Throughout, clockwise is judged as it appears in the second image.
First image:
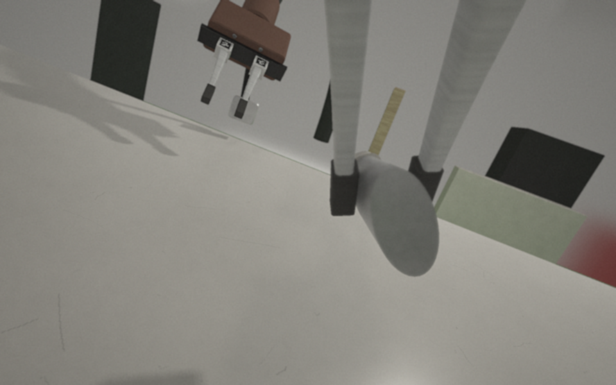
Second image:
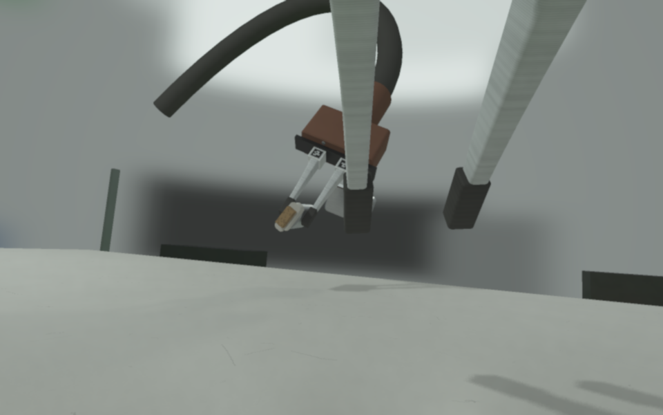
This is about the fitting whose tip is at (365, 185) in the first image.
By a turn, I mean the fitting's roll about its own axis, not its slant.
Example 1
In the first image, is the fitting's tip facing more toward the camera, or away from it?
Away

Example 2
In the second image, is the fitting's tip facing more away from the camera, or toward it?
Toward

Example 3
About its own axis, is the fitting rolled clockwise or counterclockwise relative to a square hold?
Clockwise
